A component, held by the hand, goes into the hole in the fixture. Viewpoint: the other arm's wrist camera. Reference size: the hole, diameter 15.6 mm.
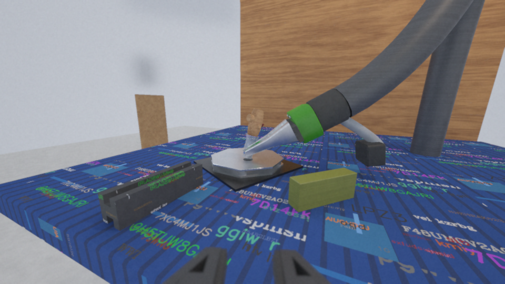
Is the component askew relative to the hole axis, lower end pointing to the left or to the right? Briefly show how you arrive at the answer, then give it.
Lower end at (247, 157)
50 mm back along its center line: (254, 126)
If it were straight, that would be at (247, 125)
The difference has a component of 7.5 px to the right
At about 0.66 px/mm, that's 7.5 / 0.66 = 11.4 mm
Its top leans asin(11.4 / 50) = 13° that way, so its lower end points to the left
Final answer: Left
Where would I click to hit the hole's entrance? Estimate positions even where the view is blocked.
(248, 159)
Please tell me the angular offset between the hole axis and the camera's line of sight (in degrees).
72 deg
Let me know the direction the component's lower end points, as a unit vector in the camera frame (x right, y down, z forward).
[-0.24, 0.97, 0.11]
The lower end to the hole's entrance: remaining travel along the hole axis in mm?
3.3 mm
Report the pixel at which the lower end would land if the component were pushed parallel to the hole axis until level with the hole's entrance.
(247, 159)
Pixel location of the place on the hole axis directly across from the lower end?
(248, 157)
